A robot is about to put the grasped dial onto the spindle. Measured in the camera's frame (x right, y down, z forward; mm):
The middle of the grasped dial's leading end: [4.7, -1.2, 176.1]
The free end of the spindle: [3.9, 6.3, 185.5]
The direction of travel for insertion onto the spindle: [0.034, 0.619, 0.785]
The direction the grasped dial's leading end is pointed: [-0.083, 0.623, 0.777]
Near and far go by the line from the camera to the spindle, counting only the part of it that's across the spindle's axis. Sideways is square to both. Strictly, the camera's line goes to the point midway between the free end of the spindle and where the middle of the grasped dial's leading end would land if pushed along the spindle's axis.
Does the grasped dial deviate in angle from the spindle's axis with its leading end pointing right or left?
Left
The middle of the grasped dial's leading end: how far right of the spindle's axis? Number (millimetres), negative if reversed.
1.3
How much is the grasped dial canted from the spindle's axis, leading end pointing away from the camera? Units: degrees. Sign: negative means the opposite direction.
0
